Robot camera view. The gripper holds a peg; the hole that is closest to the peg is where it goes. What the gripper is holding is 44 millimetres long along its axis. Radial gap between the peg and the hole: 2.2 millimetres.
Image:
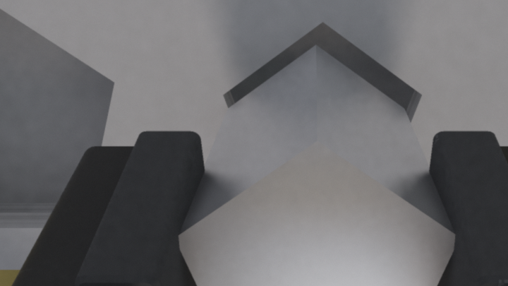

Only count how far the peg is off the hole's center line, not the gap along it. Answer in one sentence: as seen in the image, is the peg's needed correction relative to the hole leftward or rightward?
Its needed correction is rightward.

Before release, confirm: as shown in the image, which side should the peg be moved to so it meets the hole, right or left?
Right
